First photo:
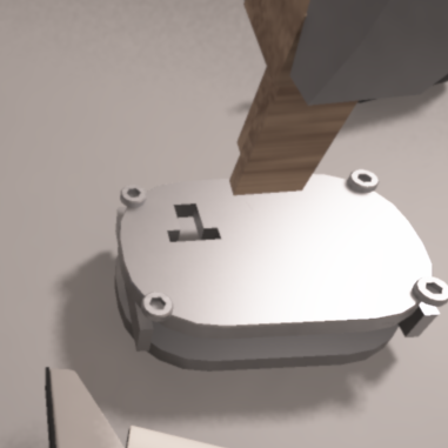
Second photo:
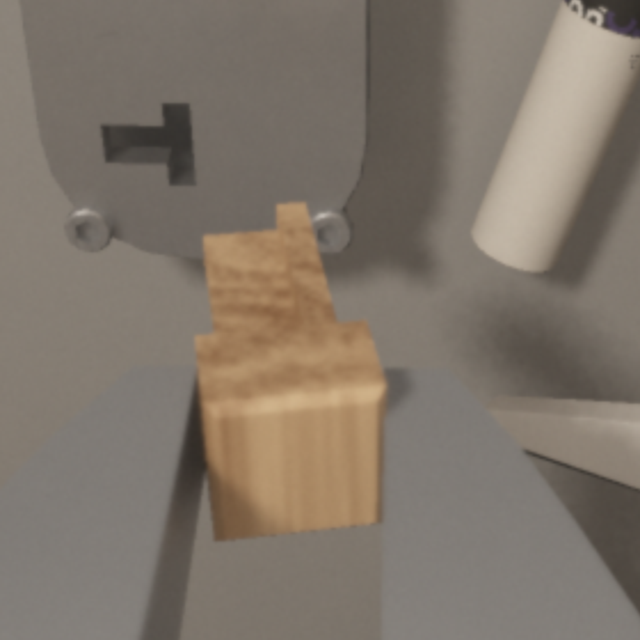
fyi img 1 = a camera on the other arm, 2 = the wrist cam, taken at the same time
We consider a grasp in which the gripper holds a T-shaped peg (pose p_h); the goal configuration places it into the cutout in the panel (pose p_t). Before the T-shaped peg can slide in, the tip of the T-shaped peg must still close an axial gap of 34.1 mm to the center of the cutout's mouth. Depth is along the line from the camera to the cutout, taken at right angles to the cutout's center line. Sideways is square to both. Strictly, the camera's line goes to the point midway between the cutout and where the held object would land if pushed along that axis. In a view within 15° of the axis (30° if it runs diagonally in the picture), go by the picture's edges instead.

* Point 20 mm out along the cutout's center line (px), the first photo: (204, 161)
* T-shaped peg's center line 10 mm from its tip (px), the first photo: (276, 129)
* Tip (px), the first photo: (259, 166)
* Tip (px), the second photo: (255, 251)
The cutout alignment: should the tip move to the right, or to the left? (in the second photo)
Left
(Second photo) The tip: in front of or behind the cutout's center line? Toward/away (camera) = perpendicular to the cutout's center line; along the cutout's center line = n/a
In front
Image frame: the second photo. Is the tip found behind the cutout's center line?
No
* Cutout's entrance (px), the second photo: (148, 144)
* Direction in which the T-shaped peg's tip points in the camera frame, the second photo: [-0.18, -0.57, 0.80]
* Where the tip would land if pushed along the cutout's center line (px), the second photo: (276, 124)
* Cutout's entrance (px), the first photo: (190, 221)
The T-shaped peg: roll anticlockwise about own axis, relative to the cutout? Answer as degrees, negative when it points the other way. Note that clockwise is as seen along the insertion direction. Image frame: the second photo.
0
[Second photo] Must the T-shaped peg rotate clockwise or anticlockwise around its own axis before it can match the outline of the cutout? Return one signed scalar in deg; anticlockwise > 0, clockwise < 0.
0
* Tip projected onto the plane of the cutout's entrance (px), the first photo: (221, 278)
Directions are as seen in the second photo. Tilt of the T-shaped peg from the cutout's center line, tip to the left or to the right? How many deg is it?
10 deg left
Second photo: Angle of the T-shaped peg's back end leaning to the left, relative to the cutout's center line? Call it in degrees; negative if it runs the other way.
-10
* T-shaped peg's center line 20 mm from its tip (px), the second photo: (274, 348)
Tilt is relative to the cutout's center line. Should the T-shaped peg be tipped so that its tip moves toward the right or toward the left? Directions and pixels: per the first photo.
Its tip should move toward the right.
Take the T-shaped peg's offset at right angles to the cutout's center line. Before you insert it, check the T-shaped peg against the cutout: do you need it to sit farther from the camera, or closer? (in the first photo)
Farther
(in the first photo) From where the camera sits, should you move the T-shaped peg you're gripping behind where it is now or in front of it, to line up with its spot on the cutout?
Behind
